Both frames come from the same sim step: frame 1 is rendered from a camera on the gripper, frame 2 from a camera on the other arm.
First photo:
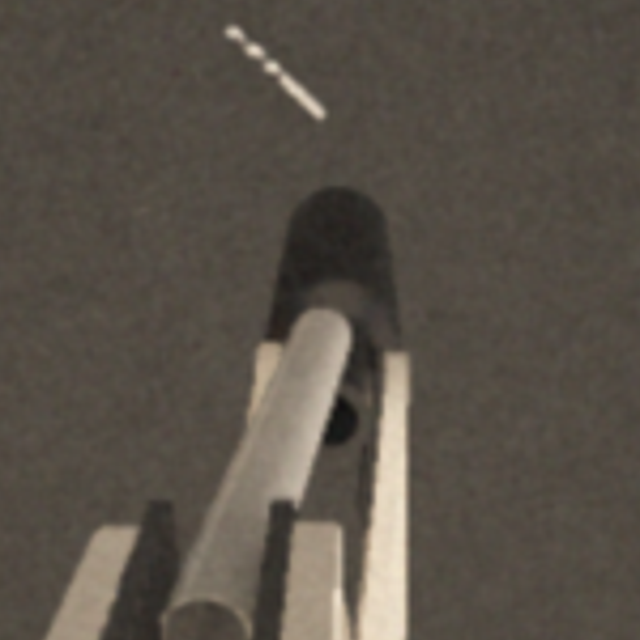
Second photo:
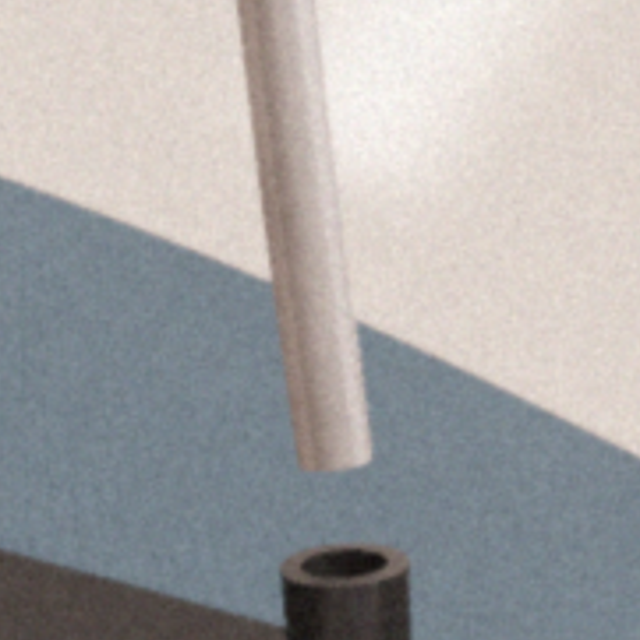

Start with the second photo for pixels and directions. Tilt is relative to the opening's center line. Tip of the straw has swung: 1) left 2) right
2

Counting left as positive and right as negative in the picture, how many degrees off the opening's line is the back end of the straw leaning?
5°

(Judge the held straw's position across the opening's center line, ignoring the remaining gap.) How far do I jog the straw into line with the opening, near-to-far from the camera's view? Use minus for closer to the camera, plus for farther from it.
-15.3 mm

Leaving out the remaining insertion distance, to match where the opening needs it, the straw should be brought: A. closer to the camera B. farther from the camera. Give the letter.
A

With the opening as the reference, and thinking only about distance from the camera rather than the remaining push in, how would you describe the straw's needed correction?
Closer to the camera
